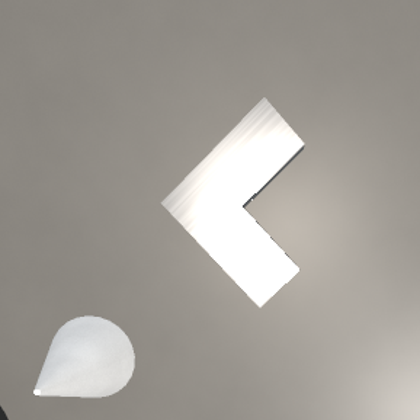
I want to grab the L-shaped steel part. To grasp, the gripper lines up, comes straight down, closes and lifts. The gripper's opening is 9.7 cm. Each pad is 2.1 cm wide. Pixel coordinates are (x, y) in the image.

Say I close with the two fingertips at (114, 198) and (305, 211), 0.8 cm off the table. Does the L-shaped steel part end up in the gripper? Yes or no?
Yes
